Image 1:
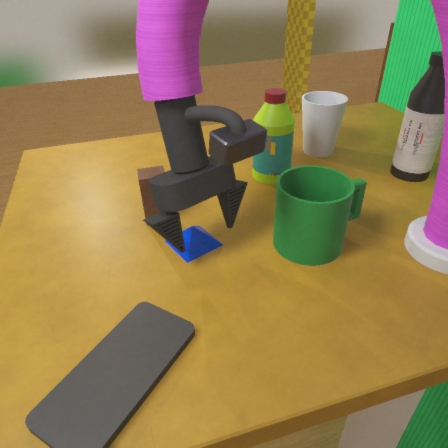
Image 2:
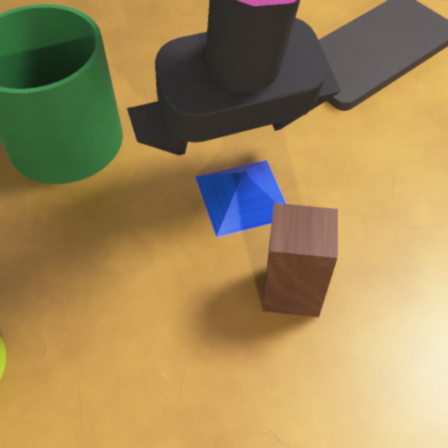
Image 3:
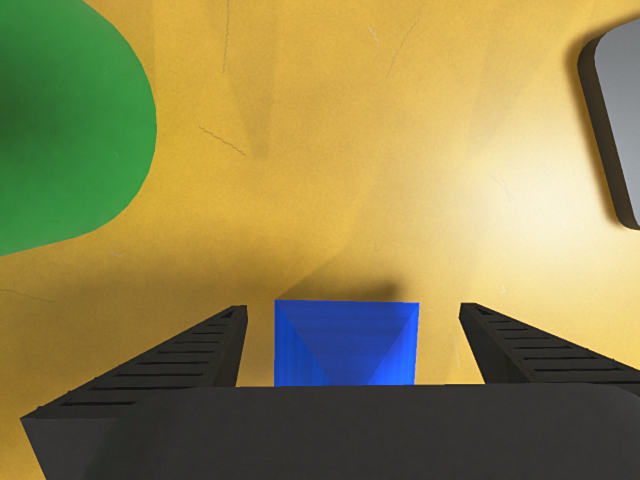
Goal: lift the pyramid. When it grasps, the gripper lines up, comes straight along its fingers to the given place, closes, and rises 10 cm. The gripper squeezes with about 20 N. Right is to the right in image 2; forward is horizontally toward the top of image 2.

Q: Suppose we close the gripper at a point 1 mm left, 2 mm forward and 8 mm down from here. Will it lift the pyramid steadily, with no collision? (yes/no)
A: no
